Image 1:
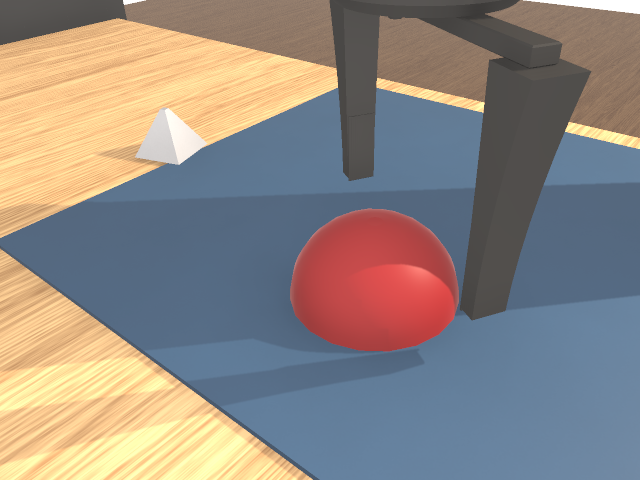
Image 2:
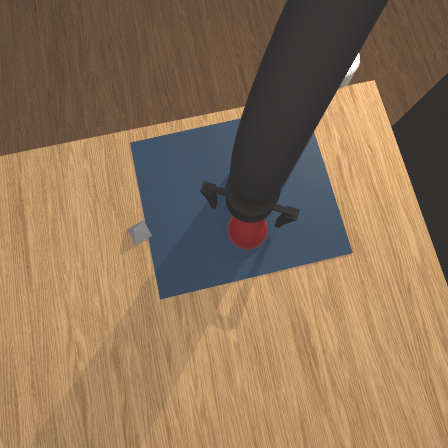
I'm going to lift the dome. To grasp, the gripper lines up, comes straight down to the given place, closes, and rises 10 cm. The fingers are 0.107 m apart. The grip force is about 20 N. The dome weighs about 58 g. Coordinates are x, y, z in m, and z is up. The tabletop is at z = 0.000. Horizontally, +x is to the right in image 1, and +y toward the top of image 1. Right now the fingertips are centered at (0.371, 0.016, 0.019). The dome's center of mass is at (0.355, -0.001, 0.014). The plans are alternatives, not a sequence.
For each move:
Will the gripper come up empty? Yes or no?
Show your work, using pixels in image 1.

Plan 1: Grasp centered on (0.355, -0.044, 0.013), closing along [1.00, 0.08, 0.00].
Open fingertips: (234, 350) and (529, 326)
Their height above the table: 0.013 m
Way in: clear.
Between the pads: nothing. They close 0.002 m to the side of it.
Answer: Yes

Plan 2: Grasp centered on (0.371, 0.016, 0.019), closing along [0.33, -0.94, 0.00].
Open fingertips: (361, 178) and (475, 305)
Their height above the table: 0.019 m
Way in: clear.
The fingers overlap it by 0.013 m from their tips.
They meet a corner or a slope.
That's too steep for friction to hold.
Answer: Yes
